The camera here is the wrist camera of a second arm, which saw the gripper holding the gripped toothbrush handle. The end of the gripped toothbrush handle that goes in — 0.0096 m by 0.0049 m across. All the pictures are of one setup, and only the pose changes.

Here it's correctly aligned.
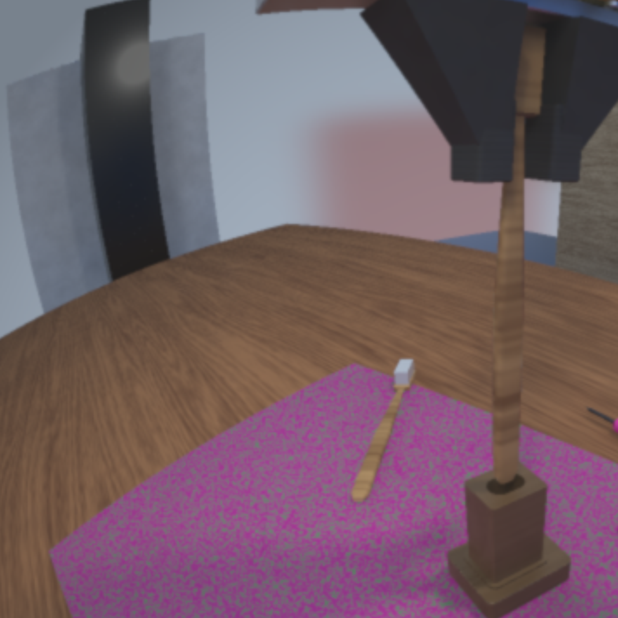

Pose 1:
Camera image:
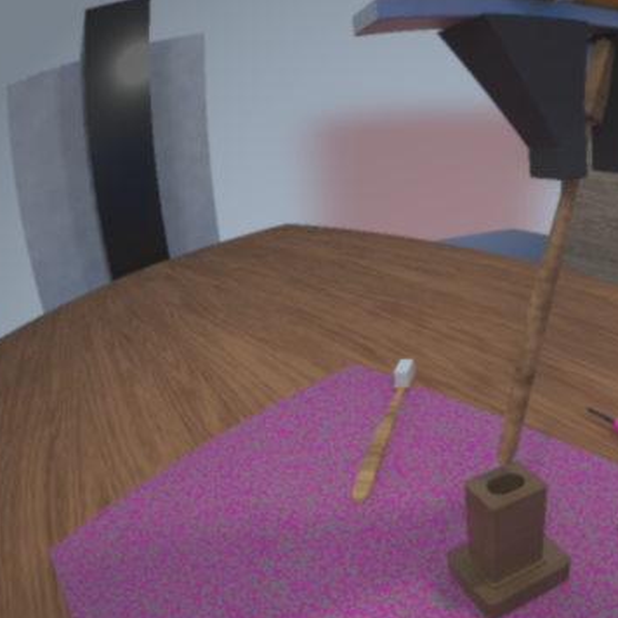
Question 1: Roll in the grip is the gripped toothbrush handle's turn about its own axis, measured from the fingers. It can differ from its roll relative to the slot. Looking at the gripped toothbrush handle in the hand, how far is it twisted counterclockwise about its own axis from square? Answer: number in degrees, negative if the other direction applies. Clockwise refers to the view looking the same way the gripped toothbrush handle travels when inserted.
+28
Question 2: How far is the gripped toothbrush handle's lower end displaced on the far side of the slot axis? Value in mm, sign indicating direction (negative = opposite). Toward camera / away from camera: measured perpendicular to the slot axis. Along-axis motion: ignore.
+5.2
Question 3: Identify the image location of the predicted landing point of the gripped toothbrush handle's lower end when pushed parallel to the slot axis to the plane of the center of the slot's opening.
[505, 474]

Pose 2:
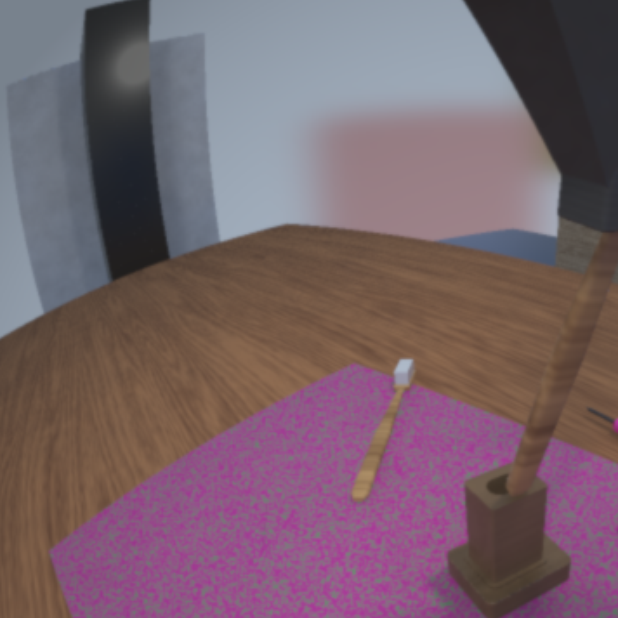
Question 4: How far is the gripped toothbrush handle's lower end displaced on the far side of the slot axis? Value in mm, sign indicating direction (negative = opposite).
-5.2
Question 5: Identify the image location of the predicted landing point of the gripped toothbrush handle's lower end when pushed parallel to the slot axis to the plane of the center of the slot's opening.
[516, 493]
